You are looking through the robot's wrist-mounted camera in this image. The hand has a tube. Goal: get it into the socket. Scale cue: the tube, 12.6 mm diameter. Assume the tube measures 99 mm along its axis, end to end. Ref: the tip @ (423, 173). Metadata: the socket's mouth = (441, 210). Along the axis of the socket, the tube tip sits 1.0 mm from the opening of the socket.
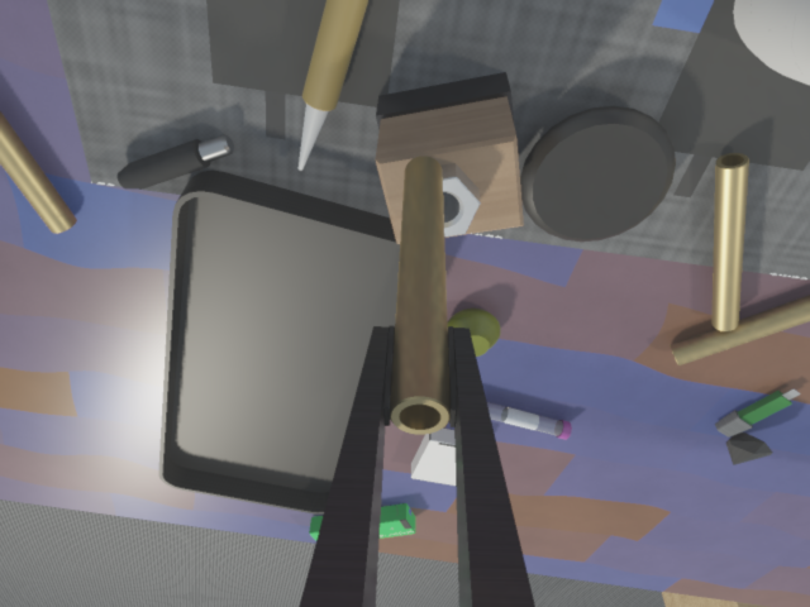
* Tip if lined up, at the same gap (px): (441, 211)

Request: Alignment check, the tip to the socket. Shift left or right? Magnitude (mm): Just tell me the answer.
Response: 6 mm right

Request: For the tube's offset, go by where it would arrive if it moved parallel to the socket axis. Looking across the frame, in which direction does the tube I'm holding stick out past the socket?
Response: To the left.
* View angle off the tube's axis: 30°

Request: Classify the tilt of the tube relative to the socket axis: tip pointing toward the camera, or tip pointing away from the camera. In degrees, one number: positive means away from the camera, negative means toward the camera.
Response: 0
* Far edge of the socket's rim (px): (441, 225)

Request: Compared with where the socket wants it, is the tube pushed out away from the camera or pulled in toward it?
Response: Pulled in

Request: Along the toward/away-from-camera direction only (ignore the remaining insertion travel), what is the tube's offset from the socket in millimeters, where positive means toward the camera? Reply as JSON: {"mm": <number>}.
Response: {"mm": 15}
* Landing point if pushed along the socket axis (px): (423, 171)
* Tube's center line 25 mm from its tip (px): (422, 215)
